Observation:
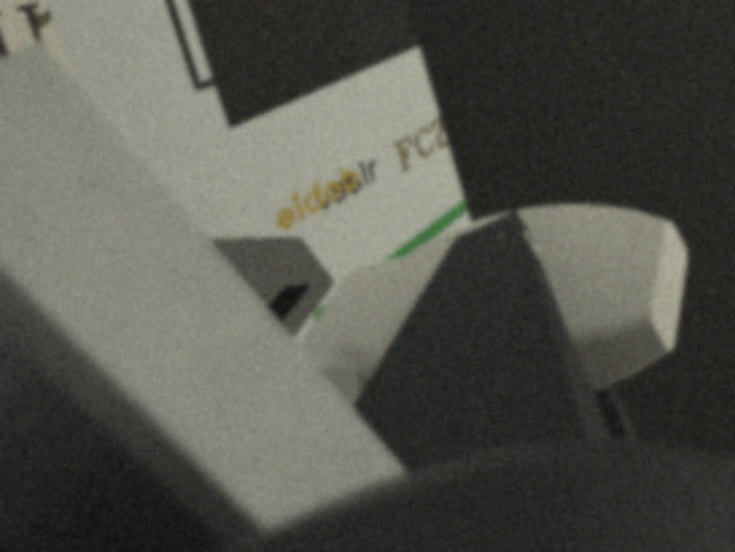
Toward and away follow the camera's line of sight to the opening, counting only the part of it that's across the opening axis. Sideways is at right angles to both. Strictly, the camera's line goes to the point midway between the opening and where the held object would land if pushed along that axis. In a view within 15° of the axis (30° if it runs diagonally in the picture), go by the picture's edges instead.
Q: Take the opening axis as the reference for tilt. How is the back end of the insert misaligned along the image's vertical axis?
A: Tilted up

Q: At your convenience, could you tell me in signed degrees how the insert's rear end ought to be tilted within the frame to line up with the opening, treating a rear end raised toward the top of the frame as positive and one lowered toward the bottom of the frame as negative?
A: -8°

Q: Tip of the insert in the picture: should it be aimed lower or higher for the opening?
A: higher

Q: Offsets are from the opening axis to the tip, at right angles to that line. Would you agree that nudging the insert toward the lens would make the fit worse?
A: Yes

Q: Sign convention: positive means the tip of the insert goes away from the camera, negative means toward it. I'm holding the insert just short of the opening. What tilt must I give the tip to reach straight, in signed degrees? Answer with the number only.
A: 2

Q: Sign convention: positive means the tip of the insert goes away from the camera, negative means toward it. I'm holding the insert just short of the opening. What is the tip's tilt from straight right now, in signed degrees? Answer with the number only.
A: -2

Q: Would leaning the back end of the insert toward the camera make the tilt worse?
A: No

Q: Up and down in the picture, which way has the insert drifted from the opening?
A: Up
